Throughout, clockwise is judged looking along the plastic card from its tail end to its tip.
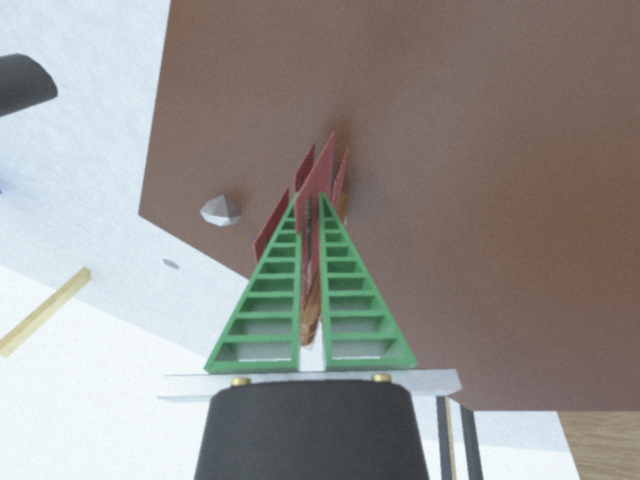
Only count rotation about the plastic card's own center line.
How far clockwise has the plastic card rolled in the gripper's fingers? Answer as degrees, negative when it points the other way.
19
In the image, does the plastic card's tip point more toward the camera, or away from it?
away
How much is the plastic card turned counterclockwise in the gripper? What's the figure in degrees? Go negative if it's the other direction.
-19
